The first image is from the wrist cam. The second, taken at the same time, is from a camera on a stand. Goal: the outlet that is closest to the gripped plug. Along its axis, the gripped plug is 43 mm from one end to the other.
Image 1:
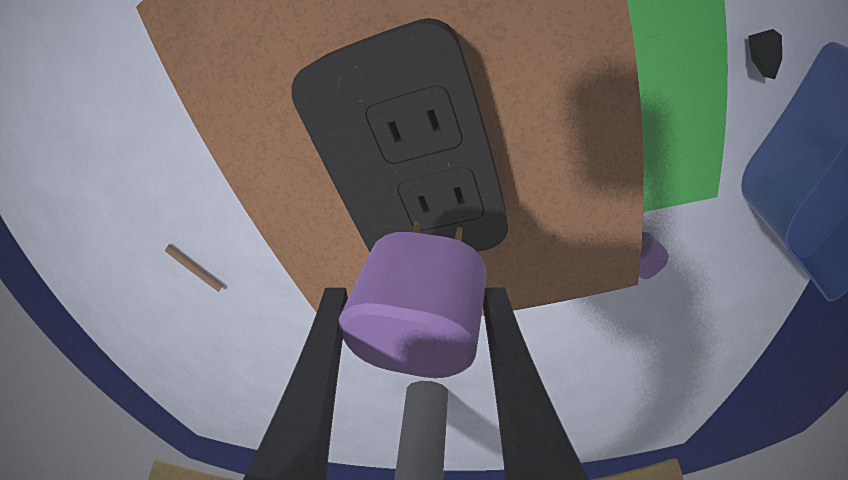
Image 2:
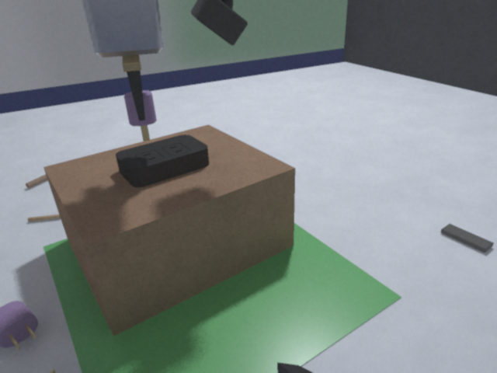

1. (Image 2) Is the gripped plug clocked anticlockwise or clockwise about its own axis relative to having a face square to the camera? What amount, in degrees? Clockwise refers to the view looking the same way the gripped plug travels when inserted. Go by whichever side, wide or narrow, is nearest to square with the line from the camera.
Hard to tell from this view: probably between 22° clockwise and 9° anticlockwise. I'd look again from closer, or from another side.
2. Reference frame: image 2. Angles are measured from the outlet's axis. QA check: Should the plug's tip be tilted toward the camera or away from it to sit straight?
The tip should be tilted 7° away from the camera.
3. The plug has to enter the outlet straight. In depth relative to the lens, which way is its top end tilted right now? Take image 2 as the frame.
Away from the lens
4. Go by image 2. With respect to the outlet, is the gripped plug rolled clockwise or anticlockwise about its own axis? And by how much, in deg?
Clockwise, 19°
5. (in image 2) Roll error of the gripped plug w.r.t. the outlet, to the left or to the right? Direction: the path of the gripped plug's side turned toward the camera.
Left
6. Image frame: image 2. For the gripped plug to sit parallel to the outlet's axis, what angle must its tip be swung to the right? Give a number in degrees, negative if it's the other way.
0
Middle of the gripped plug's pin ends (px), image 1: (438, 232)
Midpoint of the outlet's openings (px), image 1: (441, 200)
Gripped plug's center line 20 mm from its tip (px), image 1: (425, 278)
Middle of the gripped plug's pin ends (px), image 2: (146, 139)
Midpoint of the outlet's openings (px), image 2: (149, 156)
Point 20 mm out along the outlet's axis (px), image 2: (145, 137)
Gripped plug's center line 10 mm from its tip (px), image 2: (144, 128)
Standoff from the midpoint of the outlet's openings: 18.1 mm
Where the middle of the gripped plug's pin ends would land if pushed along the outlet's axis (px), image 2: (149, 156)
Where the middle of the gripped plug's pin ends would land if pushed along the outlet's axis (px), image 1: (441, 200)
